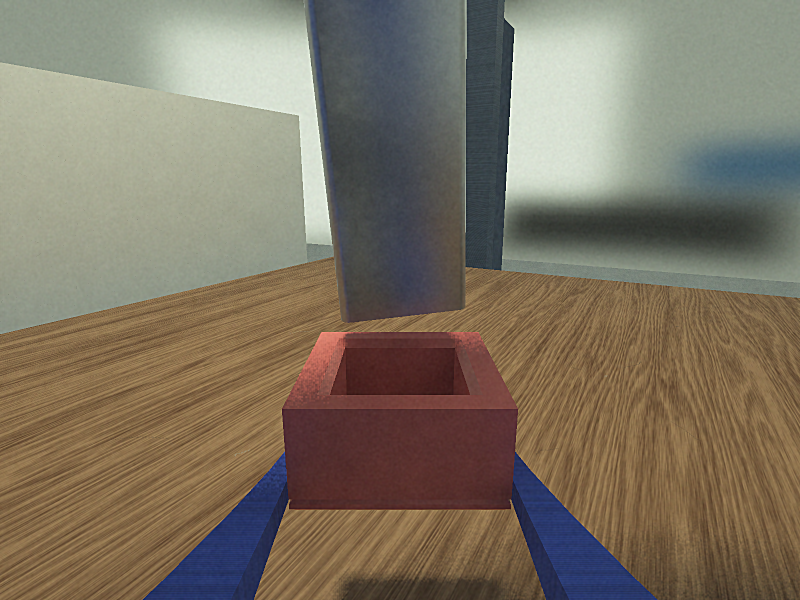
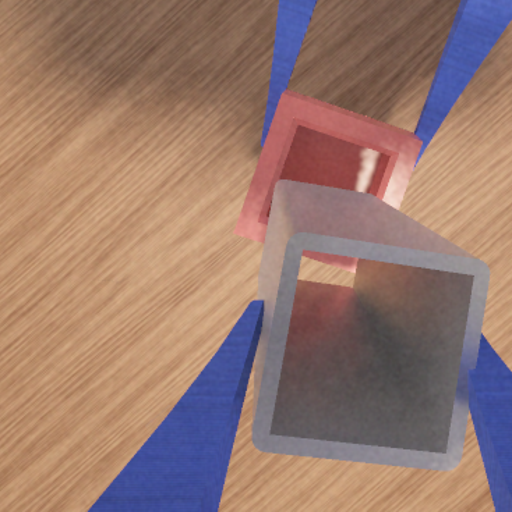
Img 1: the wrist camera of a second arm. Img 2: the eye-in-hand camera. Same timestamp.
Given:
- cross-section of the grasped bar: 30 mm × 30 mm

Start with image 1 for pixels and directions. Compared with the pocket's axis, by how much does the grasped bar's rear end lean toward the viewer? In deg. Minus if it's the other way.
+8.3
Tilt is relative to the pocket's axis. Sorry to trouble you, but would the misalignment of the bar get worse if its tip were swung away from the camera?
Yes
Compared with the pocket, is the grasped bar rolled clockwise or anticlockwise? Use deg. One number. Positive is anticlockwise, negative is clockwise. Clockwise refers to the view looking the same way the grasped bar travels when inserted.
+8.6
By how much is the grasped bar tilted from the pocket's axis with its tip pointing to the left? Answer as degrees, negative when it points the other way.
-3.2
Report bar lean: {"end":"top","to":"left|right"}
{"end":"top","to":"left"}
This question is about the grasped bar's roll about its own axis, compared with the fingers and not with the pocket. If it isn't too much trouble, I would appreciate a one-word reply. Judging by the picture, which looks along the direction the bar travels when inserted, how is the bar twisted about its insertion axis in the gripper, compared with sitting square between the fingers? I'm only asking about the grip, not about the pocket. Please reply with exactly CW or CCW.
CW
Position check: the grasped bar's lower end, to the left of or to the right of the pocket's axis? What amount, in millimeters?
0.9 mm left
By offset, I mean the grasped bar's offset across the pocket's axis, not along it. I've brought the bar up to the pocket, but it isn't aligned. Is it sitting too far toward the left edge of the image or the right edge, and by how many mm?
The left edge, 0.9 mm
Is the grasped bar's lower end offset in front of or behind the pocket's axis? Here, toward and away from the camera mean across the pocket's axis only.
behind
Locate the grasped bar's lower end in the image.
(396, 292)
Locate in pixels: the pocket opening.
(400, 362)
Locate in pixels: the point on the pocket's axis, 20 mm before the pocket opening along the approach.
(400, 283)
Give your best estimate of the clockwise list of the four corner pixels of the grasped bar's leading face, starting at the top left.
(337, 279), (438, 268), (467, 309), (341, 323)
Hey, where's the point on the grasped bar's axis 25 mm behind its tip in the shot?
(390, 197)
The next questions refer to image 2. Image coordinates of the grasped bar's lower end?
(318, 237)
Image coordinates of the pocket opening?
(328, 187)
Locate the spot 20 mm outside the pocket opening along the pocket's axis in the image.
(328, 202)
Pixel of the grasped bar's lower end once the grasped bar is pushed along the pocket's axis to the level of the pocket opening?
(318, 223)
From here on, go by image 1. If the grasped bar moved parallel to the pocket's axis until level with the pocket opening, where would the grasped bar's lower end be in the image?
(396, 345)
